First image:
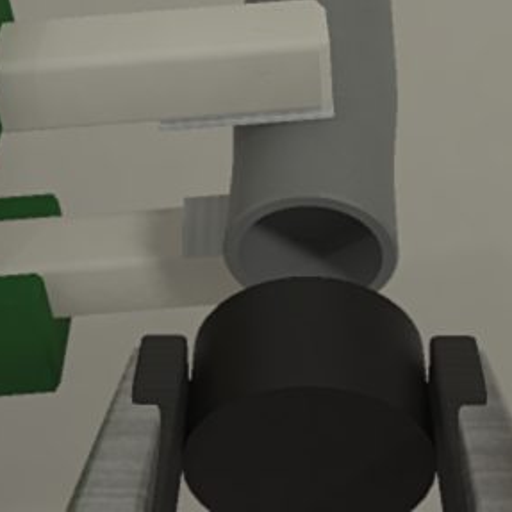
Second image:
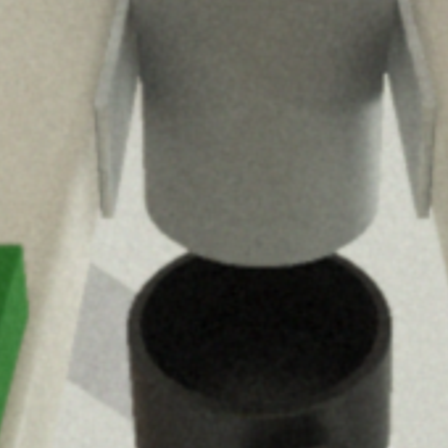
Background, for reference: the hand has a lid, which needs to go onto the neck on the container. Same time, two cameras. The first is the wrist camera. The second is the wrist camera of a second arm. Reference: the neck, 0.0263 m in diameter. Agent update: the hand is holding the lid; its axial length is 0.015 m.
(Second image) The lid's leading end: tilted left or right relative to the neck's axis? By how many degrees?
left, 2 deg
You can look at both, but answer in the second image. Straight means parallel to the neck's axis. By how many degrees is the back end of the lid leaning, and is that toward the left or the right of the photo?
2°, toward the right.
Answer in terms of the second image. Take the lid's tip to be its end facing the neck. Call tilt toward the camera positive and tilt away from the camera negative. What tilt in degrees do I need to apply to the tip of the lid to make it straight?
-2°
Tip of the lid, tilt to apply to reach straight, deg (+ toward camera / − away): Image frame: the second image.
-2°
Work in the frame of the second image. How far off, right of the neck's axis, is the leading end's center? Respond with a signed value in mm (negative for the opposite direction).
-0.1
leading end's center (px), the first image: [308, 354]
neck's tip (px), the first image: [310, 256]
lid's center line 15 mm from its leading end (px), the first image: [309, 465]
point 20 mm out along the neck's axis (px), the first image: [306, 384]
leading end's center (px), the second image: [259, 315]
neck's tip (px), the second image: [261, 198]
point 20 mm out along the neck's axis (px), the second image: [260, 347]
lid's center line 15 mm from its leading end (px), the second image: [261, 418]
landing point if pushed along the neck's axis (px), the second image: [259, 197]
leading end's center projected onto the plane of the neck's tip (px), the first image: [311, 257]
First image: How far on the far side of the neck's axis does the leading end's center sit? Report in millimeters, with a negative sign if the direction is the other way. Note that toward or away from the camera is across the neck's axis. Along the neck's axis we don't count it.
0.1
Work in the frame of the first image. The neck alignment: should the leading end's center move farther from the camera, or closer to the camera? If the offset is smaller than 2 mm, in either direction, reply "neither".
neither
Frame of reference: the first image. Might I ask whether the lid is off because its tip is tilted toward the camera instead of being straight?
No
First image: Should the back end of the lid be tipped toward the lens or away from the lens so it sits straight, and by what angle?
Away from the lens, 2°
